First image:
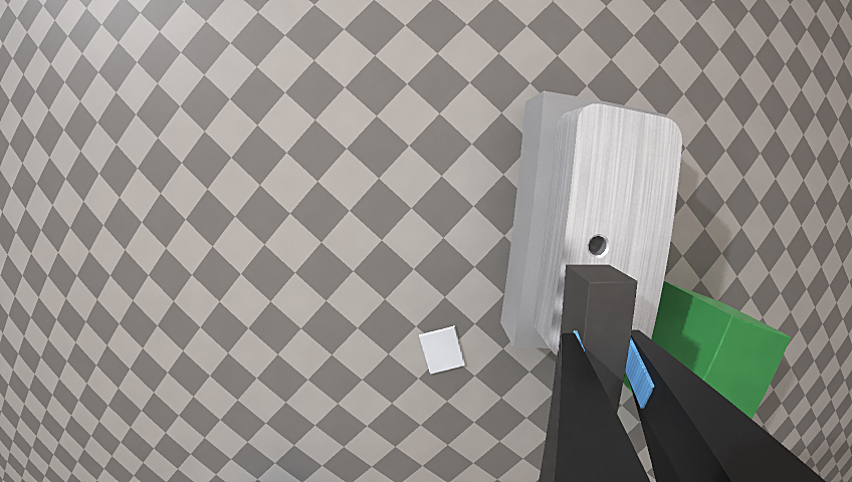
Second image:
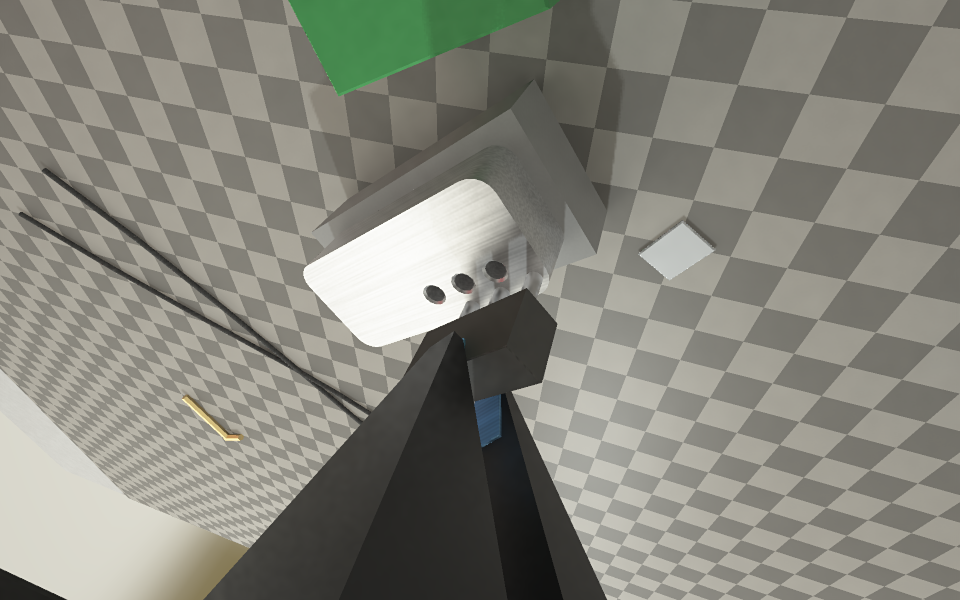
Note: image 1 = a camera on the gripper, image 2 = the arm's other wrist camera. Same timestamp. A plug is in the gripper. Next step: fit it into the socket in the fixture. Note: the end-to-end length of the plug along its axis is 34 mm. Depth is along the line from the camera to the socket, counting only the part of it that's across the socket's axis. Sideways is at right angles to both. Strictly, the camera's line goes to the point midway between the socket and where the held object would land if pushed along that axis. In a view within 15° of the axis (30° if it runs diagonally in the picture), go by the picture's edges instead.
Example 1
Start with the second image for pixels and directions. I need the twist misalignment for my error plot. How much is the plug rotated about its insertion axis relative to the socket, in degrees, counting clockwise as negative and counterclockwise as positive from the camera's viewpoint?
5°
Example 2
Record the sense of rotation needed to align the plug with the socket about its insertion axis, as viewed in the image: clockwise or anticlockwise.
clockwise
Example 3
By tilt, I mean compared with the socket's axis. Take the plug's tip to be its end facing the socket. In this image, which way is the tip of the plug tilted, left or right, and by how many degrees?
Left, 2 degrees
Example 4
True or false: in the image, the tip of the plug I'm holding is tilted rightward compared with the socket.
False
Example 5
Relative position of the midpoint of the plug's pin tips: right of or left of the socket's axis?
Right
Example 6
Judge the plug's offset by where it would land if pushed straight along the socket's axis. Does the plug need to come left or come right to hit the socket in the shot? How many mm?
Left, 11 mm
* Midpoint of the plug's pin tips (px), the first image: [567, 311]
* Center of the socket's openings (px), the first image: [592, 283]
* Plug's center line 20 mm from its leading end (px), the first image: [587, 333]
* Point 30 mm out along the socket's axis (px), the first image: [634, 312]
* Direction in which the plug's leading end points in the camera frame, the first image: [0.01, -0.16, 0.99]
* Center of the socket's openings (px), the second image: [463, 283]
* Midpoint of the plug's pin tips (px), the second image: [502, 293]
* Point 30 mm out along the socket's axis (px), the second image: [422, 355]
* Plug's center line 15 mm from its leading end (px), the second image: [487, 328]
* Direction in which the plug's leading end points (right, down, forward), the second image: [0.29, -0.65, 0.70]
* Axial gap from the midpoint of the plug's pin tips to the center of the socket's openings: 0 mm
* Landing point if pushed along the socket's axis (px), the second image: [502, 292]
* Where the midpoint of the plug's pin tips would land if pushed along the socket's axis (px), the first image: [567, 311]
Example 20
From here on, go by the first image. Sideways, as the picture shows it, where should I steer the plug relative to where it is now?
Further right
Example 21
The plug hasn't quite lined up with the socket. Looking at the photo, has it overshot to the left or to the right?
It has overshot to the left.
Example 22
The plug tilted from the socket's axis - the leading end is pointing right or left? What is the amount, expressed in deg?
2° right
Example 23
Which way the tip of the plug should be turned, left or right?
It should be turned to the left.
